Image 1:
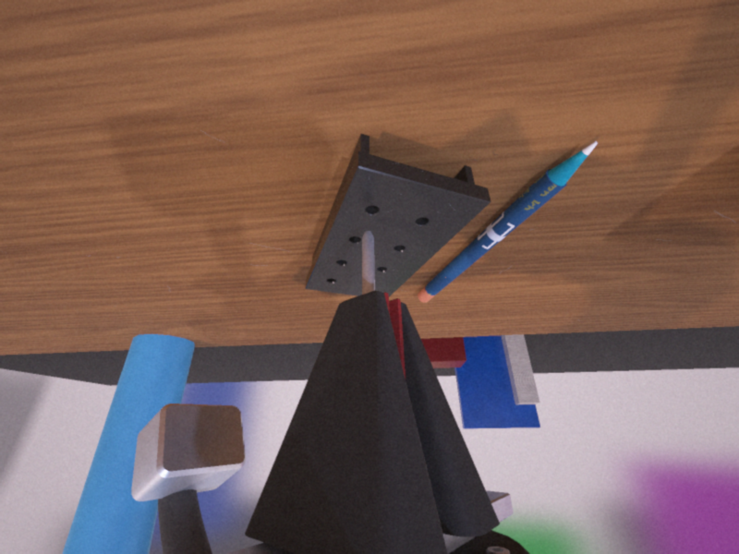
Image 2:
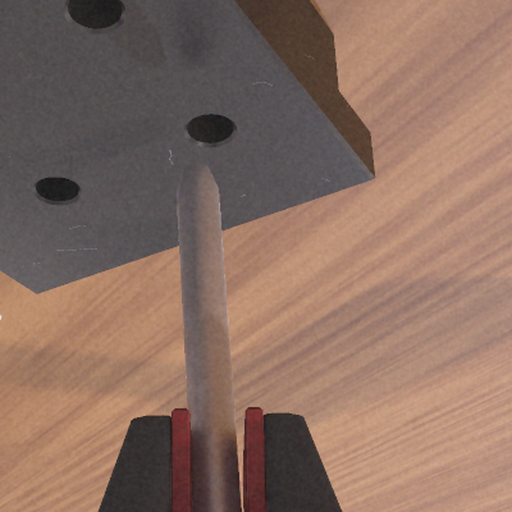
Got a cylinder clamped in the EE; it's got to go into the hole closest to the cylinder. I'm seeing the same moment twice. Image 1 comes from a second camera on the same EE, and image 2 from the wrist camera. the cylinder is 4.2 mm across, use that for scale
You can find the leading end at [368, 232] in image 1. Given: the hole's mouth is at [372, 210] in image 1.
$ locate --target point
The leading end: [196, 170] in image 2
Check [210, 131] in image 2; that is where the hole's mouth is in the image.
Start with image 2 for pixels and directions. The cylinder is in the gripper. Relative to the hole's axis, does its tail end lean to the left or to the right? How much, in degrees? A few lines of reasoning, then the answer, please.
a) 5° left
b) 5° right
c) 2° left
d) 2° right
Leading end at [196, 170]
30 mm back along its center line: [214, 459]
If it were straight, that would be at [201, 457]
The difference has a component of 12.2 px to the right
At about 11.59 px/mm, that's 12.2 / 11.59 = 1.1 mm
Its tail end leans asin(1.1 / 30) = 2° that way, so its leading end points to the left
So: d
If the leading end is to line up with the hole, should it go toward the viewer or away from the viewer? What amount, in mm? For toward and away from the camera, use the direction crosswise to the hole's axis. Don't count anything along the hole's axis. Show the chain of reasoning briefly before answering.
Image 2: leading end at [196, 170], hole at [210, 131]
Image 1: leading end at [368, 232], hole at [372, 210]
Let g be the gap along the axis, d the offset away from image 2's camera, and s the offset to the right in image 2
s ≈ -1.5 mm
In image 2 it looks 3.7 mm out along the axis: 0.79 g + 0.61 d + 0.01 s = 3.7
In image 1 it looks 7.7 mm out along the axis: 0.78 g - 0.39 d - 0.49 s = 7.7
Solving: g = 7.3 mm, d = -3.3 mm
So: away, 3.3 mm
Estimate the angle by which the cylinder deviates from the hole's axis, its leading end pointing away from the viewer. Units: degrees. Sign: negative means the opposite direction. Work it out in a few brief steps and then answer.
If it were straight, the cylinder would be seen about 54° from end-on
It's seen about 56° from end-on
Its tail end leans 56 - 54 = 2° away from the viewer, so its leading end points toward the viewer
So: -2
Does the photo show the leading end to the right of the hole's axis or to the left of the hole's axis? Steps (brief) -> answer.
Leading end at [196, 170], hole at [210, 131]
Gap along the axis ≈ 7.3 mm
Pushed straight in, it lands at [195, 111]
Its miss has a component of 14.9 px to the left
Scale that way ≈ 9.74 px/mm
Offset = 14.9 / 9.74 = 1.5 mm
So: left
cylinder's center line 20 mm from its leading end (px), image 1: [368, 282]
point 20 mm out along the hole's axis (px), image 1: [373, 259]
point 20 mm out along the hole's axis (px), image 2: [215, 299]
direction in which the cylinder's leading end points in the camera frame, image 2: [-0.06, -0.91, 0.41]
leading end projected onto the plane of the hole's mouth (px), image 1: [367, 216]
